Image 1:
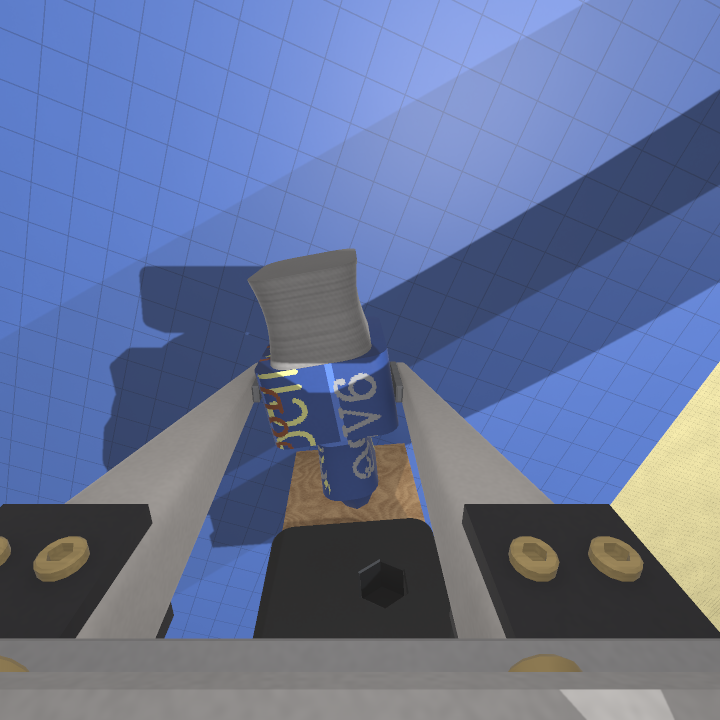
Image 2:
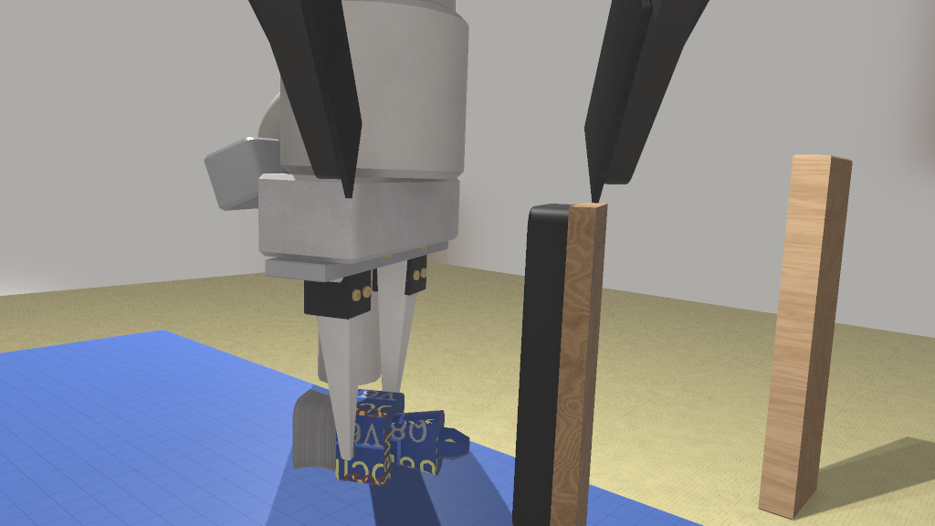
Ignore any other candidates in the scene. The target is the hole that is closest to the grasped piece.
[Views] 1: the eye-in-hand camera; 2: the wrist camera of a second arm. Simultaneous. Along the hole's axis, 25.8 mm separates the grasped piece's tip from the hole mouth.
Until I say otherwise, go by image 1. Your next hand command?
Tilt the grasped piece's back end 6 degrees right, pivoting on its tip. Move the grasped piece 5.8 mm right and 7.9 mm to the near side. Then guide it straight in.
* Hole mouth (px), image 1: (382, 582)
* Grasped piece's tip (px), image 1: (357, 500)
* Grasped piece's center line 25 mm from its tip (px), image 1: (342, 431)
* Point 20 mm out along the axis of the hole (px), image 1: (379, 533)
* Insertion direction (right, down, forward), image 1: [0.08, 0.93, 0.36]
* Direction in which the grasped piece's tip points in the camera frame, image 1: [0.18, 0.92, 0.36]
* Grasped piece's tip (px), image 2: (468, 445)
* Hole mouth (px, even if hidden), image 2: (532, 431)
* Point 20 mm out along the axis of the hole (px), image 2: (485, 424)
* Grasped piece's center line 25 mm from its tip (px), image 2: (410, 439)
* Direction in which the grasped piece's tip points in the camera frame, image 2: [0.98, 0.06, -0.16]
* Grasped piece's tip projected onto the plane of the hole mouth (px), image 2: (528, 454)
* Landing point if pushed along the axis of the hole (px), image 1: (362, 562)

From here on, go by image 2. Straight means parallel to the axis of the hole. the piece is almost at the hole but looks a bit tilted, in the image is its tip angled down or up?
its tip is angled up.

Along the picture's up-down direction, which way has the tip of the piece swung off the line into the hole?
Upward
